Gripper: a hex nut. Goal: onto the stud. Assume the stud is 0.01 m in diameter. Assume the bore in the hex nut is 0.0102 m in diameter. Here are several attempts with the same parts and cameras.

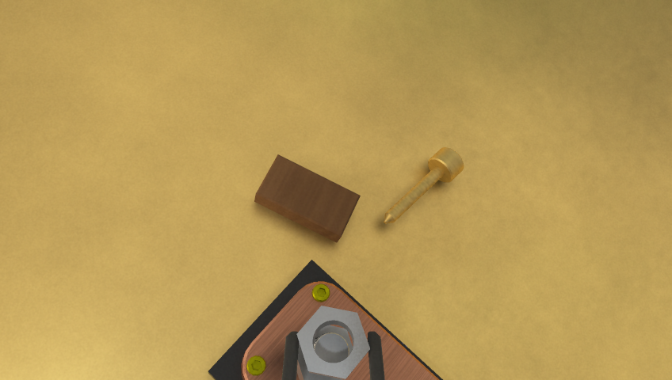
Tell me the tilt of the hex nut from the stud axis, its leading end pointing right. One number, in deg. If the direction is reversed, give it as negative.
11

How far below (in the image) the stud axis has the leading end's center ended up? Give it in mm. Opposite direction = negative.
-1.3

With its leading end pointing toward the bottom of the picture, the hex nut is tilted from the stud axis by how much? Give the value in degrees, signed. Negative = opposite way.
-1

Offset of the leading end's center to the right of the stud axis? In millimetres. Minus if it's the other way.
-0.2
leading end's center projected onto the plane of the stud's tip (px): x=330, y=345

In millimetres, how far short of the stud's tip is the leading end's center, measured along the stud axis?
Can't tell exactly from nearly end-on: roughly 0 to 8 mm. A side view would settle it.

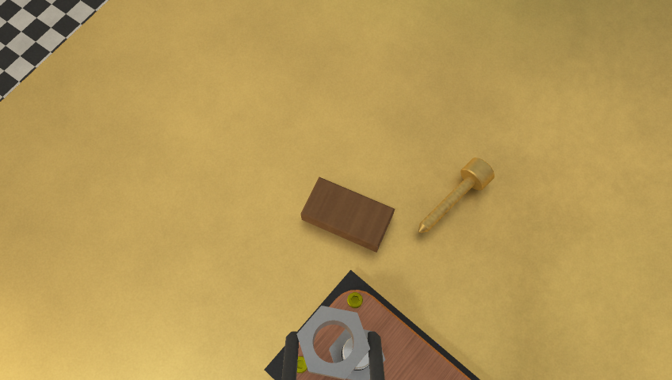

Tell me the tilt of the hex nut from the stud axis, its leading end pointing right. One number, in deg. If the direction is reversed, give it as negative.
0

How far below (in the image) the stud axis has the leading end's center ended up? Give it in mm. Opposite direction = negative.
0.4

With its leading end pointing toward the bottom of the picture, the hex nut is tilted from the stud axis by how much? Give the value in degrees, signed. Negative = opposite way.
0

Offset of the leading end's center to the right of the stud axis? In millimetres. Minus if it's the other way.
-7.7
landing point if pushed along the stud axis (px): x=333, y=353

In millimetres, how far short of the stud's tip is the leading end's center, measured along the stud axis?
Can't tell exactly from nearly end-on: roughly 15 to 34 mm. A side view would settle it.

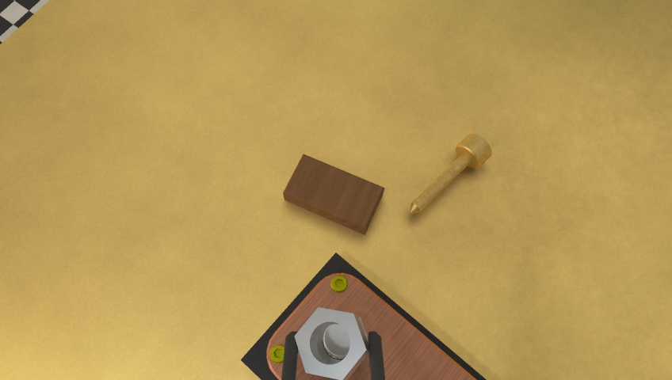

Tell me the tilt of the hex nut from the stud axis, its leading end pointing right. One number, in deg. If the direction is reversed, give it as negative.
11

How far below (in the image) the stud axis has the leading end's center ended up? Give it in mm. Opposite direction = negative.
2.4

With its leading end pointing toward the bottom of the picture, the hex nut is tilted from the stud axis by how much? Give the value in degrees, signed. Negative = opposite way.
-3

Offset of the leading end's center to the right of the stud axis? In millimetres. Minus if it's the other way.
-1.3
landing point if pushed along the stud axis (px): x=335, y=347

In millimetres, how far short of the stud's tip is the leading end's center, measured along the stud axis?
Can't tell exactly from nearly end-on: roughly 0 to 15 mm. A side view would settle it.

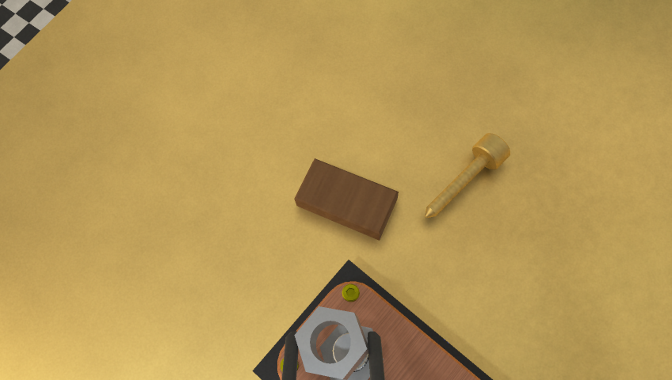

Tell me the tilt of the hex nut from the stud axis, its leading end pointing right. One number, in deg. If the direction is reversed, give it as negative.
5

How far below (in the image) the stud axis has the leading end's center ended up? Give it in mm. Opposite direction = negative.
-1.2

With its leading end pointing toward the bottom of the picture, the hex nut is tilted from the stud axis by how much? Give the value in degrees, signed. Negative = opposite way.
-1

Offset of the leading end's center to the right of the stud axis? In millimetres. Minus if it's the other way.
-3.8
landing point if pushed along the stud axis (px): x=336, y=346

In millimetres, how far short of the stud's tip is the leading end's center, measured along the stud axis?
Can't tell exactly from nearly end-on: roughly 0 to 11 mm. A side view would settle it.
